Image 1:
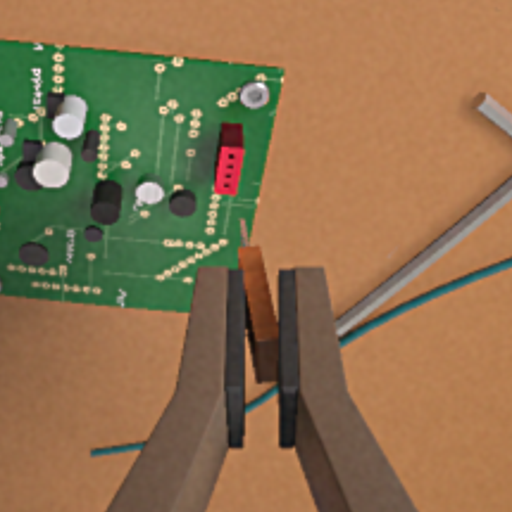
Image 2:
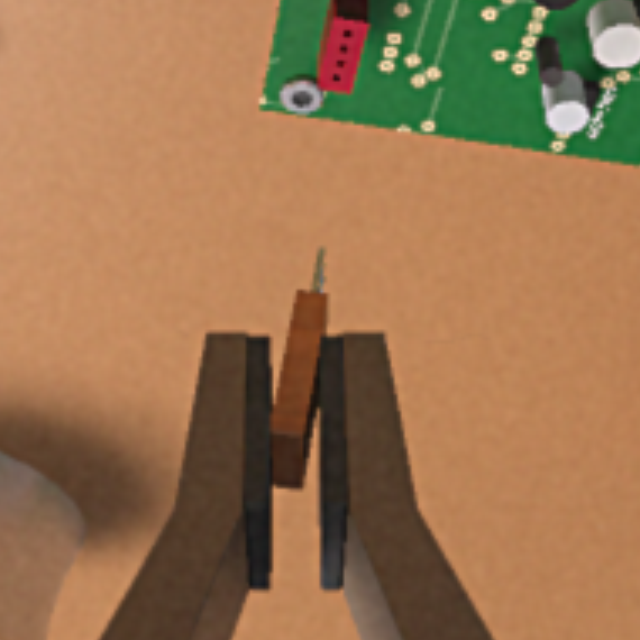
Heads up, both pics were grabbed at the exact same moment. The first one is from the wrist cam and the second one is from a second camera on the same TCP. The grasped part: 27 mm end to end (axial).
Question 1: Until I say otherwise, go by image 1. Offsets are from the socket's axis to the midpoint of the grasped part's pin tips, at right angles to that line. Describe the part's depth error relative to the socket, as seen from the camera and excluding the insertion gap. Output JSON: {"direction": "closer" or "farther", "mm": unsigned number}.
{"direction": "closer", "mm": 8.8}
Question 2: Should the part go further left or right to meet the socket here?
left
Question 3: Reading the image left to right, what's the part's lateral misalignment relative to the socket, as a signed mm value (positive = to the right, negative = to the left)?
+1.9 mm
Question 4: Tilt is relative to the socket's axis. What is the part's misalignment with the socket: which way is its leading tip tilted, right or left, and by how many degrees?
Left, 6 degrees
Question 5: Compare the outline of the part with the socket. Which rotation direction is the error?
Counterclockwise
